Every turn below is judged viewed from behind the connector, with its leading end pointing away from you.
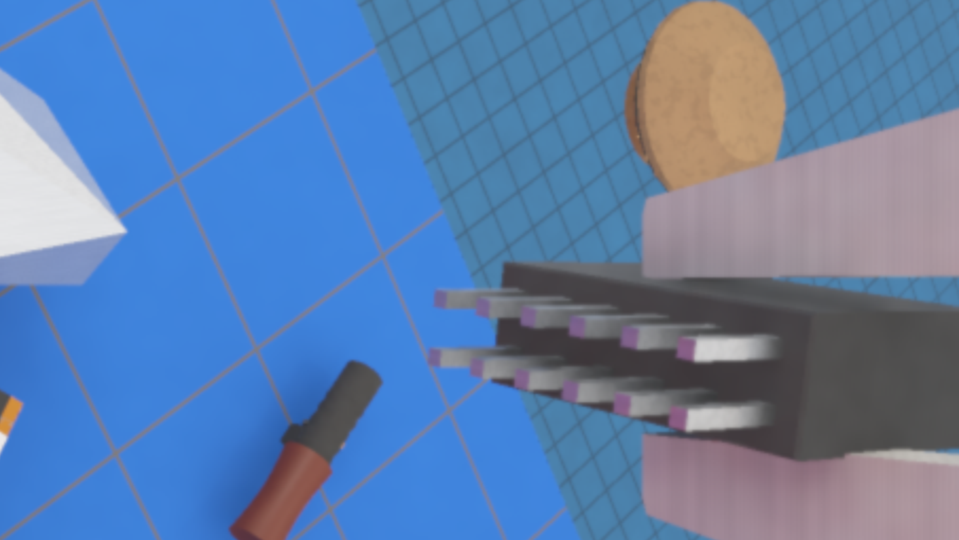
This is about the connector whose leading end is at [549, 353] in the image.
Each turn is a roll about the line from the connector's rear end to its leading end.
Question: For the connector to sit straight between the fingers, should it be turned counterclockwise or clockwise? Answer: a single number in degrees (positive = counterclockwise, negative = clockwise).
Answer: -8
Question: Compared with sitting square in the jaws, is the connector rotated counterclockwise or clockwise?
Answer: Counterclockwise
